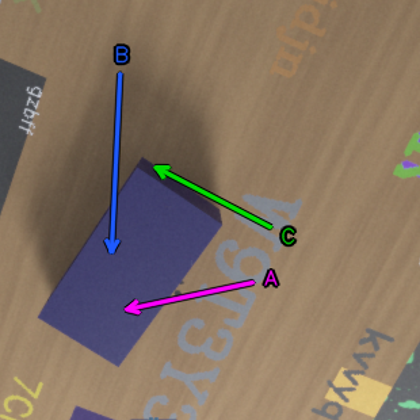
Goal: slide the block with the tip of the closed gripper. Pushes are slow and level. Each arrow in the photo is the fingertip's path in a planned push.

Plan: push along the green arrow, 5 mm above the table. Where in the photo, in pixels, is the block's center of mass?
[130, 262]

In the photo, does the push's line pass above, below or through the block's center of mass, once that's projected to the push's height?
Above it

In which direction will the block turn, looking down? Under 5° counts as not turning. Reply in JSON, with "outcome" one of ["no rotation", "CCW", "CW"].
{"outcome": "CCW"}
